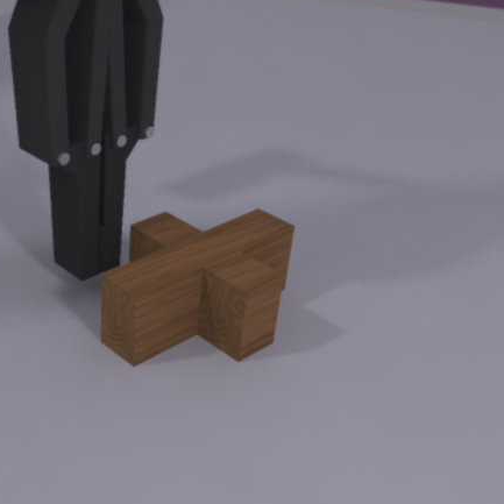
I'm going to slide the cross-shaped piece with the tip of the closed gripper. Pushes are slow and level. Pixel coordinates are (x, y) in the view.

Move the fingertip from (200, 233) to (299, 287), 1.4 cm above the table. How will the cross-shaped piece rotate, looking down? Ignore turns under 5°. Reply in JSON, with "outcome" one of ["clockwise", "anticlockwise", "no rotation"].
{"outcome": "clockwise"}
